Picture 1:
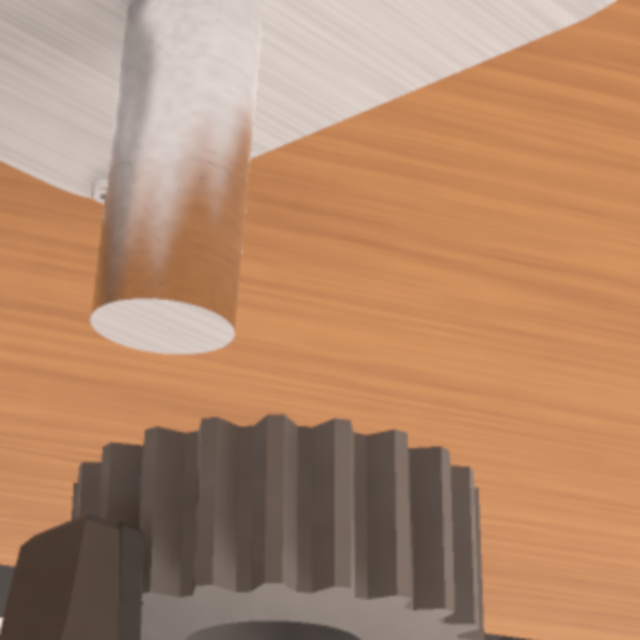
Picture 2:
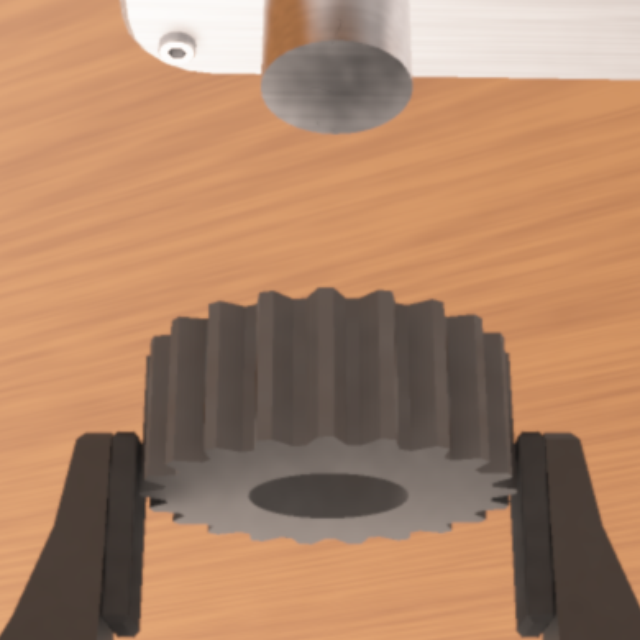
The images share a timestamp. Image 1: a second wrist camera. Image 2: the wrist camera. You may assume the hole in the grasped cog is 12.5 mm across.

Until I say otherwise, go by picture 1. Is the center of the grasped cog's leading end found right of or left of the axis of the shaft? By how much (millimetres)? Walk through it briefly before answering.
Leading end at [276, 493], shaft at [162, 327]
Gap along the axis ≈ 16.3 mm
Pushed straight on, it lands at [292, 286]
Its miss has a component of 125.0 px right
Scale that way ≈ 12.71 px/mm
Offset = 125.0 / 12.71 = 9.8 mm
Answer: 9.8 mm right
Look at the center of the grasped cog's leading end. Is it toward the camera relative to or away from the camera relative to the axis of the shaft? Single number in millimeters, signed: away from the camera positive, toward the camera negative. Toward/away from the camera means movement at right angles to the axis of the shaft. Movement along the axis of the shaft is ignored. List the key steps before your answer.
Picture 1: leading end at [276, 493], shaft at [162, 327]
Picture 2: leading end at [328, 361], shaft at [336, 89]
Let g be the gap along the axis, d the offset away from picture 1's camera, and s the offset to the right in picture 1
s ≈ 9.8 mm
In picture 1 it looks 11.0 mm out along the axis: 0.93 g + 0.37 d - 0.01 s = 11.0
In picture 2 it looks 21.8 mm out along the axis: 0.79 g - 0.47 d + 0.39 s = 21.8
Solving: g = 16.3 mm, d = -10.9 mm
Answer: -10.9
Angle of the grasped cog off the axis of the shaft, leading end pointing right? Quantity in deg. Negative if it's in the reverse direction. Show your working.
Leading end at [276, 493]
10 mm back along its center line: [274, 626]
If it were straight, that would be at [265, 628]
The difference has a component of 8.1 px right
At about 14.18 px/mm, that's 8.1 / 14.18 = 0.6 mm
Its rear end leans asin(0.6 / 10) = 3° that way, so its leading end points left
Answer: -3
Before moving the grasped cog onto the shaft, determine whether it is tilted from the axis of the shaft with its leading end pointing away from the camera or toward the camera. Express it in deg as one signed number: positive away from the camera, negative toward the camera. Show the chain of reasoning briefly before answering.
If it were straight, the grasped cog would be seen about 74° from end-on
It's seen about 70° from end-on
Its rear end leans 74 - 70 = 4° toward the camera, so its leading end points away from the camera
Answer: 4
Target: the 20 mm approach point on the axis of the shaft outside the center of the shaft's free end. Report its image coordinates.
[137, 565]
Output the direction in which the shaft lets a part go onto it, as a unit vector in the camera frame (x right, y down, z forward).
[0.08, -0.95, 0.31]
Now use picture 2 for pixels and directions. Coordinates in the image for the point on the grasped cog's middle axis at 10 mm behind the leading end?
[328, 480]
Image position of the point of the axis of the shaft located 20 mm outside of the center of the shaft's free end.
[337, 314]
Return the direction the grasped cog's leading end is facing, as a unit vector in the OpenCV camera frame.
[0.00, -0.92, 0.40]
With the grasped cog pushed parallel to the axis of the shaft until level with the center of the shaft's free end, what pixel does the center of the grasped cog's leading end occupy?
[328, 193]
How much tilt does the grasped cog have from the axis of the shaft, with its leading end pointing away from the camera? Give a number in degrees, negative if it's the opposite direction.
-5
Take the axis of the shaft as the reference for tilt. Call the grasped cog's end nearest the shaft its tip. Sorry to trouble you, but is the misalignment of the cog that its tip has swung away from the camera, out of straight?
No
